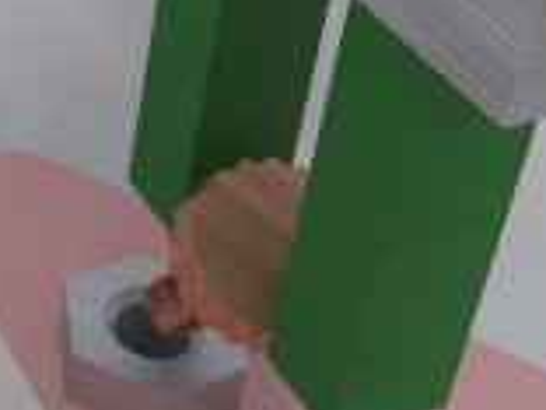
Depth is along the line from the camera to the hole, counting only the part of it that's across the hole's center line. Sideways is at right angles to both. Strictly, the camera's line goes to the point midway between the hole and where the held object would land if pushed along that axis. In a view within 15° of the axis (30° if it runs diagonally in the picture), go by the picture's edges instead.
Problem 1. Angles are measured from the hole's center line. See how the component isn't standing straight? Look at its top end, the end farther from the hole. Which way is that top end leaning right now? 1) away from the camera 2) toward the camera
2
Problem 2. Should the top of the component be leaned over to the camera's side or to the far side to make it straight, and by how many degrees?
To the far side, 29 degrees.
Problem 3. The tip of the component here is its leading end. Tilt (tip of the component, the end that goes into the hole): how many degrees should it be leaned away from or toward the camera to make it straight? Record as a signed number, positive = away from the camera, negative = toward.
-29°
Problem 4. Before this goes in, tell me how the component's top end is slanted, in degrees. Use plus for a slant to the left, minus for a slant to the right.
-17°
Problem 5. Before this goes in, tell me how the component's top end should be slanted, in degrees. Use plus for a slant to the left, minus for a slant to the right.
+17°
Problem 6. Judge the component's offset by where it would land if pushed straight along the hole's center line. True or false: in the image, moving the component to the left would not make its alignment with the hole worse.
True
